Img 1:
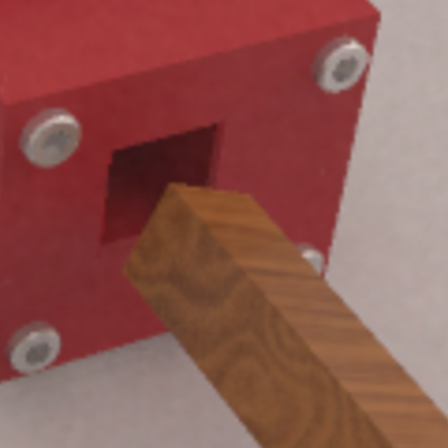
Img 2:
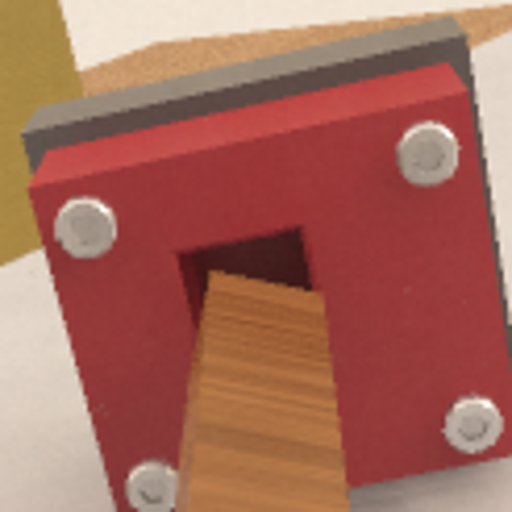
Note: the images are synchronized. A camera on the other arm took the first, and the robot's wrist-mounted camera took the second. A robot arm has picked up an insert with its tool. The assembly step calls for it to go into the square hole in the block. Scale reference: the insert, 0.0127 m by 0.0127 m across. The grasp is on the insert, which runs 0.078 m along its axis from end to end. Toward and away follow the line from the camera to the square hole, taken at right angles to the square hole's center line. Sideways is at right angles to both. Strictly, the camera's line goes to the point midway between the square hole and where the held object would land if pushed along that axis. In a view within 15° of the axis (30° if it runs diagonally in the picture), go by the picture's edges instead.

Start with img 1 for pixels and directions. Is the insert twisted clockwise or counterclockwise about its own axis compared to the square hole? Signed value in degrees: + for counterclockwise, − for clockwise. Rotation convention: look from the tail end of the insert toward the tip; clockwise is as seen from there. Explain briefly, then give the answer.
Across its tip, its midline runs from [161, 274] to [210, 189]
Matched to the square hole, that would run from [179, 272] to [191, 190]
So it's rolled about 24° clockwise
So: -24

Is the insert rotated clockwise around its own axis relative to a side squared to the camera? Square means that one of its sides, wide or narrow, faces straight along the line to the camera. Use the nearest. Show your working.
Across its tip, its midline runs from [161, 274] to [210, 189]
Square to the camera, that would run from [144, 266] to [226, 197]
So it's rolled about 31° counterclockwise
So: No

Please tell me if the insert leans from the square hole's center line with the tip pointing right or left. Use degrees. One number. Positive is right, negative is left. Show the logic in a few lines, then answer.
Tip at [185, 232]
30 mm back along its center line: [322, 395]
If it were straight, that would be at [322, 395]
The difference has a component of 0.0 px right
At about 9.22 px/mm, that's 0.0 / 9.22 = 0.0 mm
Its tail end leans asin(0.0 / 30) = 0° that way
So: 0
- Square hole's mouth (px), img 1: [160, 188]
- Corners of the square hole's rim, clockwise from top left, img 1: [113, 154], [219, 127], [205, 220], [102, 249]
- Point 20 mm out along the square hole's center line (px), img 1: [246, 290]
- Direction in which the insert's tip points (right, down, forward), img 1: [-0.45, -0.63, 0.64]
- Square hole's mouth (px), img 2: [251, 304]
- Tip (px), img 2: [255, 336]
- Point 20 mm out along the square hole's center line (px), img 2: [250, 359]
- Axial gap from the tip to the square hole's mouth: 6.4 mm
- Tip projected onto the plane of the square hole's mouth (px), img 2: [255, 319]
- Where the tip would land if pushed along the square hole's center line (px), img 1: [159, 200]

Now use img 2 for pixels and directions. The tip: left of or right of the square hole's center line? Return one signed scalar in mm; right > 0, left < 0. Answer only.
+0.5
